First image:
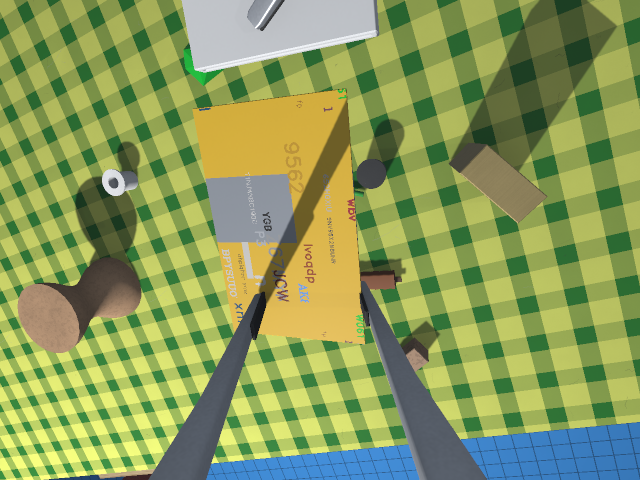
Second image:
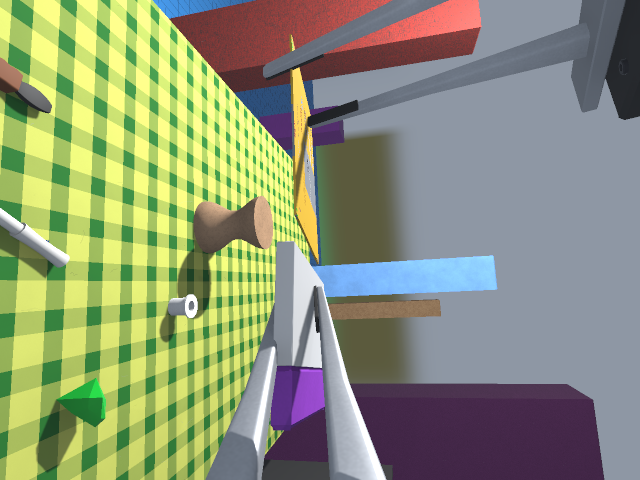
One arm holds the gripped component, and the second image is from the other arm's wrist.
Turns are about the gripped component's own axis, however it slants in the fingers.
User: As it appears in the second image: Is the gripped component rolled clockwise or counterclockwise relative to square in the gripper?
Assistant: clockwise
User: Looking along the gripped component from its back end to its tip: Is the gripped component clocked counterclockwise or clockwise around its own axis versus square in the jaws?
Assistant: counterclockwise
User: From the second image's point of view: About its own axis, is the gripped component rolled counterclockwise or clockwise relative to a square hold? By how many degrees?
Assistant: clockwise, 20.1 deg
